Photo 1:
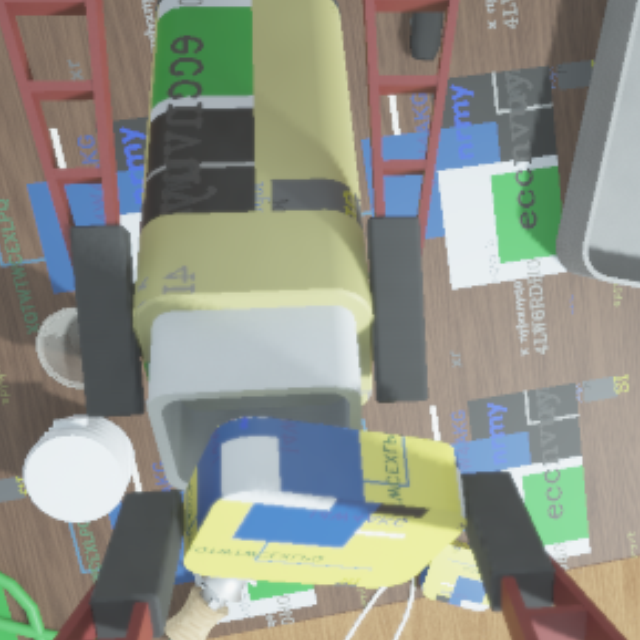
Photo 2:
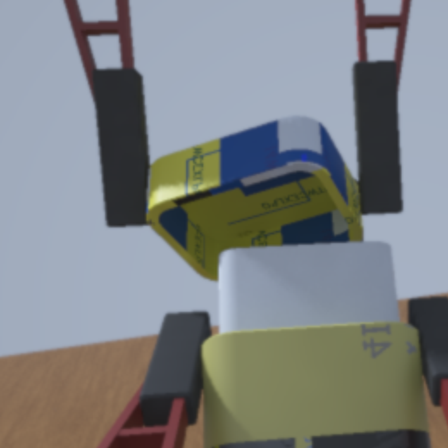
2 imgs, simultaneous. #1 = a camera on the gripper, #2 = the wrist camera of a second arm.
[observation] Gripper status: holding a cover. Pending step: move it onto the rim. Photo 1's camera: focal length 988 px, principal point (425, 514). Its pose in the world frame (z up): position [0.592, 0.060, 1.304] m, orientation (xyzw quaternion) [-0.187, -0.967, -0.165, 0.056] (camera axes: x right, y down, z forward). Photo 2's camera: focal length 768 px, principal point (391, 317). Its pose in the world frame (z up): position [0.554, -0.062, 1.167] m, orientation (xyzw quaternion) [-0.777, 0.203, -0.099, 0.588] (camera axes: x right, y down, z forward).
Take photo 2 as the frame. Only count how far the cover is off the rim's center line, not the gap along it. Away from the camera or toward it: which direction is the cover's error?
Toward the camera.

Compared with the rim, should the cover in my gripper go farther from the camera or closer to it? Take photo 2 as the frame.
It should go farther from the camera.

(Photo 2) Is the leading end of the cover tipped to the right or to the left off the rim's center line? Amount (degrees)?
Left, 0.2°

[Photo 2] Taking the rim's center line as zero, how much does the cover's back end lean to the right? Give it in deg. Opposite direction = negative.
+0.2

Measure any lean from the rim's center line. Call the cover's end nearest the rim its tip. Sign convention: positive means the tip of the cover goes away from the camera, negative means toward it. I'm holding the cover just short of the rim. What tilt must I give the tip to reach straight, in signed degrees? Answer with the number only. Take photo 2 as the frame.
8.2

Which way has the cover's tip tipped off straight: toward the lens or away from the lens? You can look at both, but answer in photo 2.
Toward the lens, by 8.2°.

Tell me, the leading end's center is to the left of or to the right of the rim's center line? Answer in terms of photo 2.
Left

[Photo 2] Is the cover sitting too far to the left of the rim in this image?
Yes

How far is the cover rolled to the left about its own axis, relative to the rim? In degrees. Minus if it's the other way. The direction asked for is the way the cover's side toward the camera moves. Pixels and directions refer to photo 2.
+20.7

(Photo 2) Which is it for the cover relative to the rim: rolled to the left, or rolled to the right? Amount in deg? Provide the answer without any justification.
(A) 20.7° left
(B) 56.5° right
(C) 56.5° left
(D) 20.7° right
A

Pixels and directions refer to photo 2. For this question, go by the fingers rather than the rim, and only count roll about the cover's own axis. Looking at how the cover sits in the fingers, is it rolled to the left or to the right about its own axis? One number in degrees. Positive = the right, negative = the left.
-20.7
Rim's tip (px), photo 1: (261, 441)
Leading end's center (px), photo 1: (319, 476)
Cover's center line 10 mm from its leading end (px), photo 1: (323, 528)
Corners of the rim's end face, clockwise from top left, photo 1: (142, 395), (362, 384), (362, 481), (170, 492)
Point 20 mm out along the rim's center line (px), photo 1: (263, 534)
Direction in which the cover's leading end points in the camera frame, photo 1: [-0.10, -0.90, 0.43]
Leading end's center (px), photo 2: (259, 228)
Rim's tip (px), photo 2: (307, 273)
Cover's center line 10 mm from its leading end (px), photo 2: (258, 193)
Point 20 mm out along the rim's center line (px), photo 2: (302, 196)
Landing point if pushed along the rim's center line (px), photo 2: (260, 271)
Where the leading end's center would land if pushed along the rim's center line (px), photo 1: (317, 428)

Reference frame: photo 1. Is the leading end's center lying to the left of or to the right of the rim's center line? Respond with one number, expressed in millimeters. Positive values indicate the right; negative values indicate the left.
+10

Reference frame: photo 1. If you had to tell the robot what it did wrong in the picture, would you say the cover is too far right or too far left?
I'd say it's too far right.
